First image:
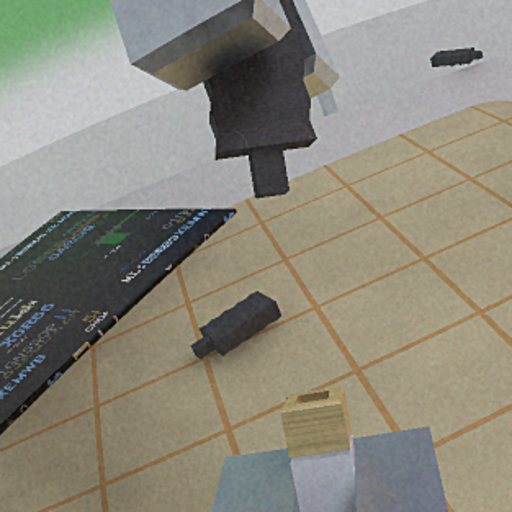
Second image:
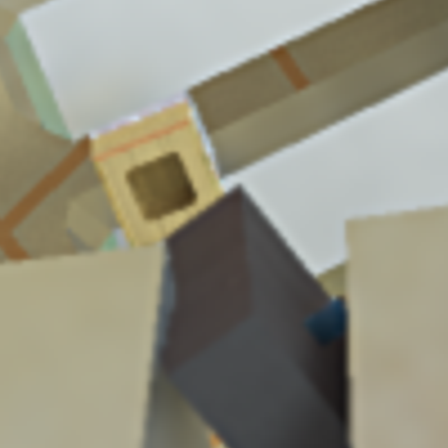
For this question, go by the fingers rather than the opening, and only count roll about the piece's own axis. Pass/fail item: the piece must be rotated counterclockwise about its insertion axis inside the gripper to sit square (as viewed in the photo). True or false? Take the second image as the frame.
False
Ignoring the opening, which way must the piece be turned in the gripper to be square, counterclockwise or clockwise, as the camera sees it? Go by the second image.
It must be turned clockwise in the gripper.
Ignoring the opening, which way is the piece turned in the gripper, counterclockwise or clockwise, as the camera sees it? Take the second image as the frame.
It's turned counterclockwise in the gripper.
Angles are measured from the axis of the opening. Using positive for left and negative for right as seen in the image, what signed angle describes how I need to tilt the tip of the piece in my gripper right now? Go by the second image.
3°
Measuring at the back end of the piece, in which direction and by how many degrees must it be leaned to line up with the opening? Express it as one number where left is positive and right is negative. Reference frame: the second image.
-3°
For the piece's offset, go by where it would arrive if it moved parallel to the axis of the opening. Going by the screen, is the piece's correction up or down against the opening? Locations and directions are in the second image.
The correction is down on the screen.
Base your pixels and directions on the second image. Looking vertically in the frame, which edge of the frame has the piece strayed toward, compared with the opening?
The top edge
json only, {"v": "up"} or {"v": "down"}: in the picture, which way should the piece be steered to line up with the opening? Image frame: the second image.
{"v": "down"}
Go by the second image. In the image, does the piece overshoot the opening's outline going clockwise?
No.
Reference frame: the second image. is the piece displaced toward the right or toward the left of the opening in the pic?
toward the right
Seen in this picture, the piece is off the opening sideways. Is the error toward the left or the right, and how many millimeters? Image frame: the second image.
Toward the right, 5.0 mm
